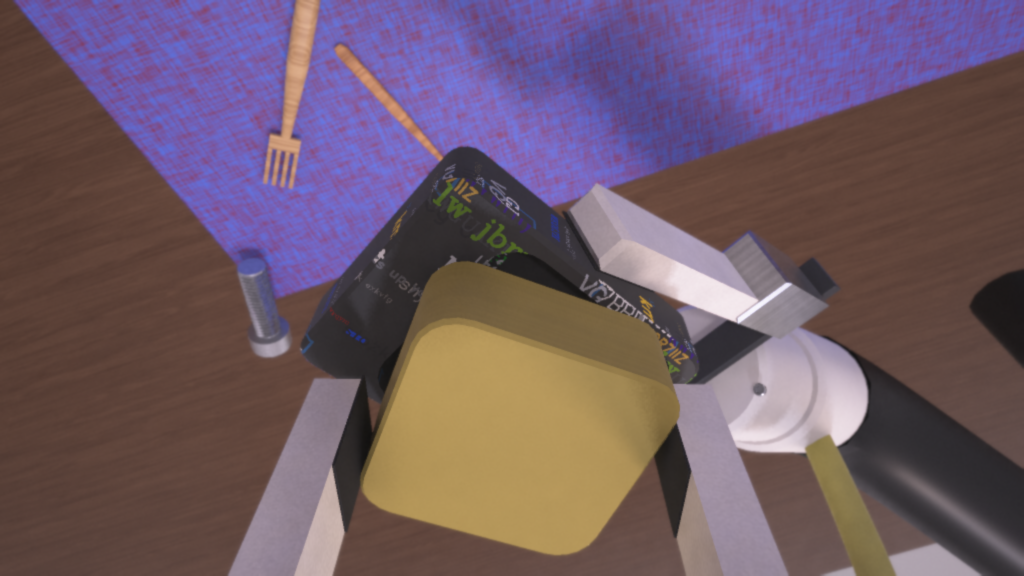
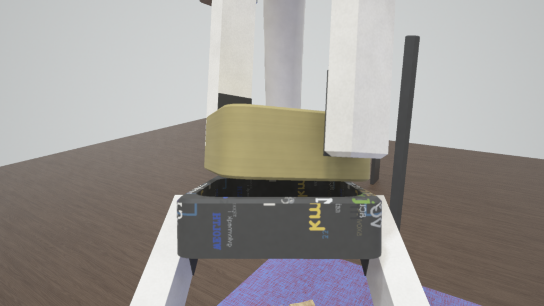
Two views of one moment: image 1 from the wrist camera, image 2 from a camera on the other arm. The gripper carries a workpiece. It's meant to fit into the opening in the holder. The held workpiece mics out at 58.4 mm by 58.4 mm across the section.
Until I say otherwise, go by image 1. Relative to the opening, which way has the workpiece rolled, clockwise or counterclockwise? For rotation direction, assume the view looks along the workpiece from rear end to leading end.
Counterclockwise

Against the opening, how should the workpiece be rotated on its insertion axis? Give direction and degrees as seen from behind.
Clockwise 20°

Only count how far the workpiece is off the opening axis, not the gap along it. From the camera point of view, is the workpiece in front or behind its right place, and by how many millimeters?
In front, 2.0 mm

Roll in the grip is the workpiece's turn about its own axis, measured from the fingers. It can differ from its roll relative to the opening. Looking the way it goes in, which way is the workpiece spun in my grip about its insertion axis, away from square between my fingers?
Clockwise

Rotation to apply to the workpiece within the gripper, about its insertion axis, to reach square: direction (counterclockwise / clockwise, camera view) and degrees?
counterclockwise, 21°

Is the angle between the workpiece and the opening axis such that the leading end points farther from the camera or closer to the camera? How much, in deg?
Farther, 3°

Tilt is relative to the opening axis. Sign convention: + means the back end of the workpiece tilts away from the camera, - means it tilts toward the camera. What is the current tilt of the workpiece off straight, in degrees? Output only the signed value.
-3

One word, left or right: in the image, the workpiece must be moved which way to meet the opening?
right
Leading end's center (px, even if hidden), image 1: [513, 382]
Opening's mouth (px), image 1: [522, 376]
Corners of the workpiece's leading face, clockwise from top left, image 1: [442, 252], [668, 331], [570, 484], [375, 428]
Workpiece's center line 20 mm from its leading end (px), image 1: [513, 439]
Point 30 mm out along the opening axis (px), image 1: [521, 469]
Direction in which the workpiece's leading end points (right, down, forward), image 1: [0.01, -0.51, 0.86]
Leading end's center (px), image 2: [279, 174]
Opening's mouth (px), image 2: [278, 185]
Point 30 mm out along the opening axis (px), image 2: [278, 113]
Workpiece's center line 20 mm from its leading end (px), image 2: [281, 127]
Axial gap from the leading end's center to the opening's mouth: 4.3 mm
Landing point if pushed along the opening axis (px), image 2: [279, 184]
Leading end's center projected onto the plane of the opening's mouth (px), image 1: [514, 370]

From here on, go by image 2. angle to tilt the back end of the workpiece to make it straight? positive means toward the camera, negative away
+2°

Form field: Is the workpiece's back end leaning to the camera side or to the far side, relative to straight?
The back end leans 2° to the far side.
